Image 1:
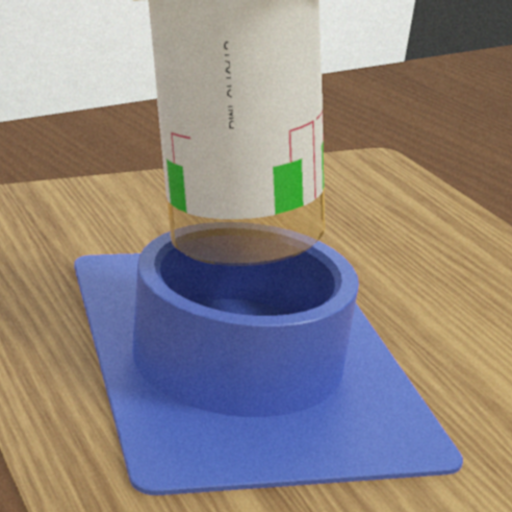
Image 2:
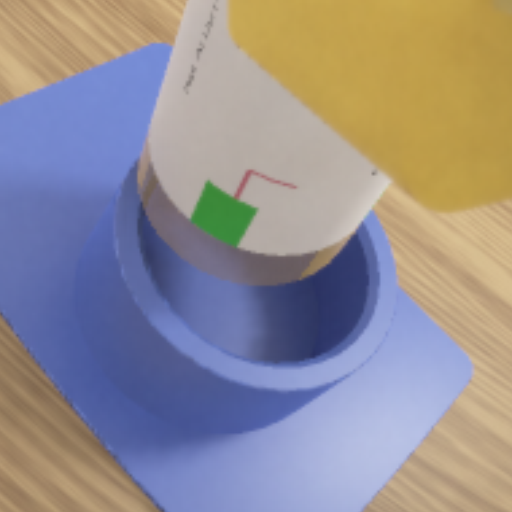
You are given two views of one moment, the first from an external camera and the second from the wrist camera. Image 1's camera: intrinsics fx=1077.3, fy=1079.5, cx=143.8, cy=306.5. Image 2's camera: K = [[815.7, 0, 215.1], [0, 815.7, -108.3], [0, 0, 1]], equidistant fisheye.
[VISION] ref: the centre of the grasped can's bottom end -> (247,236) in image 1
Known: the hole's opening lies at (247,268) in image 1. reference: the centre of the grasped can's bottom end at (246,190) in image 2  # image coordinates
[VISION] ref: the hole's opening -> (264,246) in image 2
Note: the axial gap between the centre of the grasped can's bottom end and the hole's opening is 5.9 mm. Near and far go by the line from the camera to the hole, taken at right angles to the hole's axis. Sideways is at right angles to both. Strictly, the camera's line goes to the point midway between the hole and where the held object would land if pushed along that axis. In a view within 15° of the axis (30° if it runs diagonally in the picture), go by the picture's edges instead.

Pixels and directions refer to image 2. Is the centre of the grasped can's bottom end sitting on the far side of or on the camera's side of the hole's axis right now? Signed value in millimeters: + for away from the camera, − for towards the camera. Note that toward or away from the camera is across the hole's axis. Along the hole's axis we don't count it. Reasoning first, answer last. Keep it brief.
Image 2: lower end at (246,190), hole at (264,246)
Image 1: lower end at (247,236), hole at (247,268)
Let g be the gap along the axis, d the offset away from image 2's camera, and s the offset to the right in image 2
s ≈ -12.2 mm
In image 2 it looks 7.3 mm out along the axis: 0.64 g + 0.77 d + 0.04 s = 7.3
In image 1 it looks -1.4 mm across the axis (right is positive): 0.87 d + 0.49 s = -1.4
Solving: g = 5.8 mm, d = 5.3 mm
=> 5.3
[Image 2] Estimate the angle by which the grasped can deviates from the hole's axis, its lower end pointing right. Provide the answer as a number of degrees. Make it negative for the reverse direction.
6
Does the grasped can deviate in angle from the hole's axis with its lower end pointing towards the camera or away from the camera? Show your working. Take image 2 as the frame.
Lower end at (246,190)
30 mm back along its center line: (283,117)
If it were straight, that would be at (303,117)
The difference has a component of 11.6 px towards the camera
At about 3.14 px/mm, that's 11.6 / 3.14 = 3.7 mm
Its back end leans asin(3.7 / 30) = 7° that way, so its lower end points away from the camera
=> away
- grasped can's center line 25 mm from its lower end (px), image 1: (243,167)
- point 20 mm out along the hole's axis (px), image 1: (254,215)
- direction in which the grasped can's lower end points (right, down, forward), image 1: [0.10, 0.89, 0.44]
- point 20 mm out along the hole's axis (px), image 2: (303,204)
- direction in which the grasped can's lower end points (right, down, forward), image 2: [-0.23, 0.78, 0.59]
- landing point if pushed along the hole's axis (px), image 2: (236,202)
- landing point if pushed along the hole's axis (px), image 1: (245,251)
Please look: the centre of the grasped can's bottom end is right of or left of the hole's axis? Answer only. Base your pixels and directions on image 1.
left
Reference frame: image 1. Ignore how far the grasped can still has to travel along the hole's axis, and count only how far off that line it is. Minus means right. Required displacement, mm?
-1.4 mm
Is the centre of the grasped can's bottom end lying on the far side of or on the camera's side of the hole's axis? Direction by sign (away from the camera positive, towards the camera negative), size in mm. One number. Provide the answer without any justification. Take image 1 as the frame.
13.2
